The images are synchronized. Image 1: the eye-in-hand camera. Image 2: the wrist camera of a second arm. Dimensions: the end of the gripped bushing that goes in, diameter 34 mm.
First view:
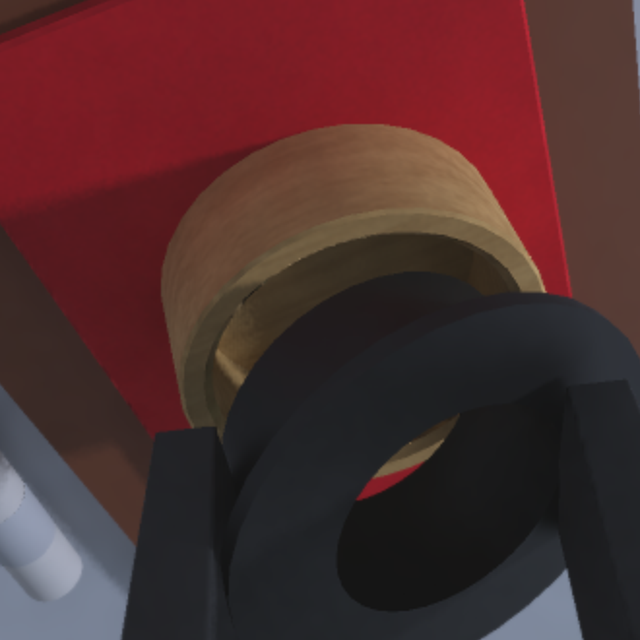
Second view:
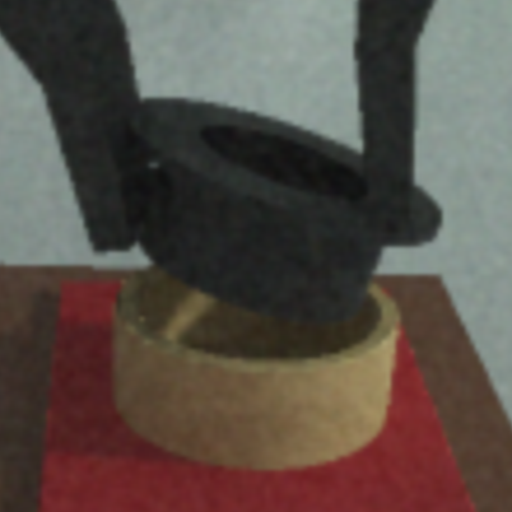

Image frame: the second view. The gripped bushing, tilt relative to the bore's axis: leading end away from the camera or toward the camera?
Toward
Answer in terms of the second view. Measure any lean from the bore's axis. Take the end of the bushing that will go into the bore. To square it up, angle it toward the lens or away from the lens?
Away from the lens
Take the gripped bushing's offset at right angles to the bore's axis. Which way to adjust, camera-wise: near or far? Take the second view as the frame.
Far.
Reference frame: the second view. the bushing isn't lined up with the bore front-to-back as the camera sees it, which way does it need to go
back, away from the camera
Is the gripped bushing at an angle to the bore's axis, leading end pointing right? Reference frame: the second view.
No
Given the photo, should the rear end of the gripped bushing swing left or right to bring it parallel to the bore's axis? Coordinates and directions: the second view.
Left
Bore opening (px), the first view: [369, 364]
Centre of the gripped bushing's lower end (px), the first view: [371, 412]
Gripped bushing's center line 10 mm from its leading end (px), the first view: [420, 471]
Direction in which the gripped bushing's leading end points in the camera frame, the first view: [-0.47, -0.53, 0.71]
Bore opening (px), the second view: [257, 303]
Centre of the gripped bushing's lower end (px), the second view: [249, 267]
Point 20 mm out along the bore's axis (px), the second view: [267, 171]
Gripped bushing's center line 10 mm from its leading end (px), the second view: [271, 202]
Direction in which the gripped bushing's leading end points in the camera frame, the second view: [-0.30, 0.84, 0.46]
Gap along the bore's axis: 0.59 cm
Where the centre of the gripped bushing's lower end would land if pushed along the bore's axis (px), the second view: [246, 304]
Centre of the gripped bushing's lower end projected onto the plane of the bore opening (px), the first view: [357, 373]
